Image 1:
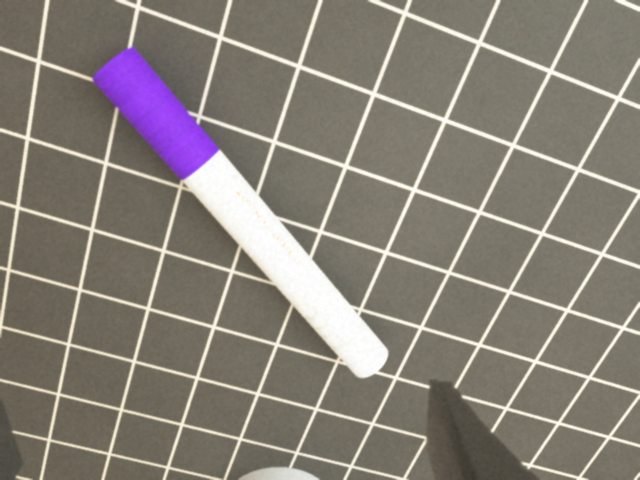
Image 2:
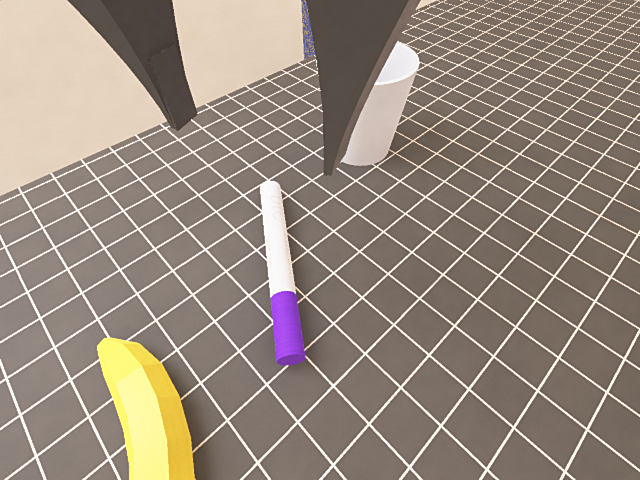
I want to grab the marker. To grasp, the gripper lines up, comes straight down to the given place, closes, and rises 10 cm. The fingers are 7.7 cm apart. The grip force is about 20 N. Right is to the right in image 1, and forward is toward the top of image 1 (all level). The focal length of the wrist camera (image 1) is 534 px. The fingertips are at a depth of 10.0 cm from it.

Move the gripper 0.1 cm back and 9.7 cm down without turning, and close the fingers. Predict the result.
It's held firmly, and lifts cleanly.

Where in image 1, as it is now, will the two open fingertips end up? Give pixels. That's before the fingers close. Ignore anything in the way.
[150, 232] and [367, 223]

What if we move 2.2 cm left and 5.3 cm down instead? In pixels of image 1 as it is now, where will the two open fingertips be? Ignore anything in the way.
[28, 292] and [308, 281]

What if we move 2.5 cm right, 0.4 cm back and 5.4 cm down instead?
[202, 302] and [473, 291]

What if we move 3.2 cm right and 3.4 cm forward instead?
[167, 267] and [637, 247]

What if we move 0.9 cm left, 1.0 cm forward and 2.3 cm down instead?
[11, 318] and [365, 302]

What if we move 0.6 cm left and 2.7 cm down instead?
[44, 346] and [376, 332]

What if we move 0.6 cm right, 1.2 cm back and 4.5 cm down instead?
[129, 342] and [410, 330]
